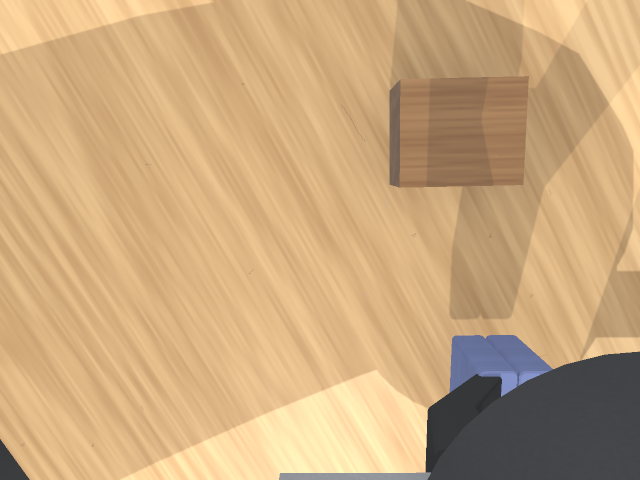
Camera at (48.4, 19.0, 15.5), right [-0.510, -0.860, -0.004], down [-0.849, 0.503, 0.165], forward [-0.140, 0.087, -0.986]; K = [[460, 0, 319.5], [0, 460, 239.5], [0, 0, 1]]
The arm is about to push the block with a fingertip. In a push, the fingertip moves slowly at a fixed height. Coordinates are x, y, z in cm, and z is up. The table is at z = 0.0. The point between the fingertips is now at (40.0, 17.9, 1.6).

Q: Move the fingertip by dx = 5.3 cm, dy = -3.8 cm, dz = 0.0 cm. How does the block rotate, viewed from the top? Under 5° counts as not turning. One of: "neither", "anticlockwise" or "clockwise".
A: anticlockwise
